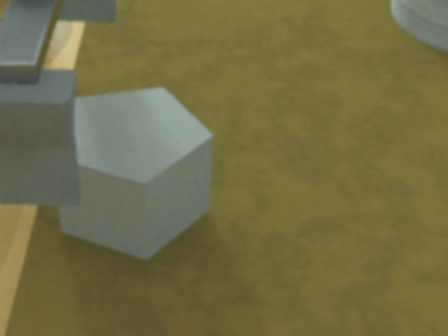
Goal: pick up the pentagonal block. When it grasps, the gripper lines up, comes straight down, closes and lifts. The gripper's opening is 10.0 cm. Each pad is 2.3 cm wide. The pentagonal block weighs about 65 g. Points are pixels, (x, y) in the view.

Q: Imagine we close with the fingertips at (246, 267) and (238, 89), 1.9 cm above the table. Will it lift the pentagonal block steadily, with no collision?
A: No
